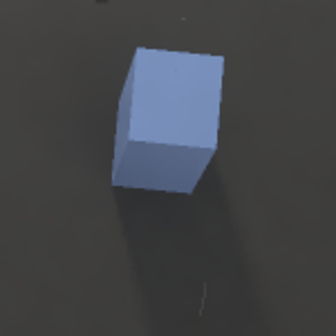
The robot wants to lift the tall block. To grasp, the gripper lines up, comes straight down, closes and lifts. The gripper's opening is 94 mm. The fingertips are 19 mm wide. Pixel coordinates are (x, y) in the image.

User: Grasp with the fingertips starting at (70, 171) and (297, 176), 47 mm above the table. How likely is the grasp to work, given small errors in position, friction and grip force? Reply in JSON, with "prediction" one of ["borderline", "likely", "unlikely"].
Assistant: {"prediction": "borderline"}
